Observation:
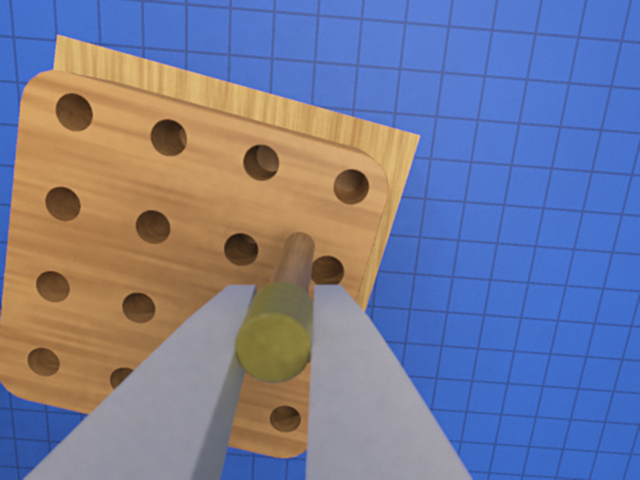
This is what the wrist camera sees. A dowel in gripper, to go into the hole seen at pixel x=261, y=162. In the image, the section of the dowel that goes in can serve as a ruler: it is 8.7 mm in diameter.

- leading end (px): [299, 246]
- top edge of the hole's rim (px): [260, 144]
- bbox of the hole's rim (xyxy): [243, 144, 279, 180]
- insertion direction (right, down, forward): [0.01, -0.25, 0.97]
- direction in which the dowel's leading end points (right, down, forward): [0.02, -0.24, 0.97]
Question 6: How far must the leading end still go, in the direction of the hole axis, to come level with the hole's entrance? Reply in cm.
Can't tell exactly when looking along the axis: about 0.40 to 1.90 cm. A look from the side would settle it.
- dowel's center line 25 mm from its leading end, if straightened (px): [293, 275]
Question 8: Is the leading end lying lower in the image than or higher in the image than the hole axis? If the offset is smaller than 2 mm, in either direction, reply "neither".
lower
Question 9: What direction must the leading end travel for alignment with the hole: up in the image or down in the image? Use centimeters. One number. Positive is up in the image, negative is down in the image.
2.27
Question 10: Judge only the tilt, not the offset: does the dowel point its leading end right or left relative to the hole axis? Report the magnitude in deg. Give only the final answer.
right, 1 degree
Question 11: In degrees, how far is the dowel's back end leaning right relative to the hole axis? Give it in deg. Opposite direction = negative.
-1
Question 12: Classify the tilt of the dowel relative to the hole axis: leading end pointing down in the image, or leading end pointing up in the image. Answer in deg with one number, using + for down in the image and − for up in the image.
0
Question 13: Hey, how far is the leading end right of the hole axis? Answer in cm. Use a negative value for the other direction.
1.20
